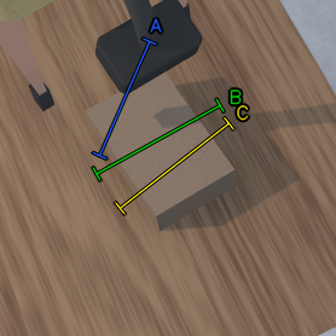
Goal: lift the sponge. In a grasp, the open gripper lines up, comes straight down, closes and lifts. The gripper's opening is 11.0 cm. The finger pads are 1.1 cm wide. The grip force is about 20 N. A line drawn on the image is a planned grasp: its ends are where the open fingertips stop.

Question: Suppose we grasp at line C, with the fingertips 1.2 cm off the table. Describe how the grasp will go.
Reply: It's held firmly, and lifts cleanly.
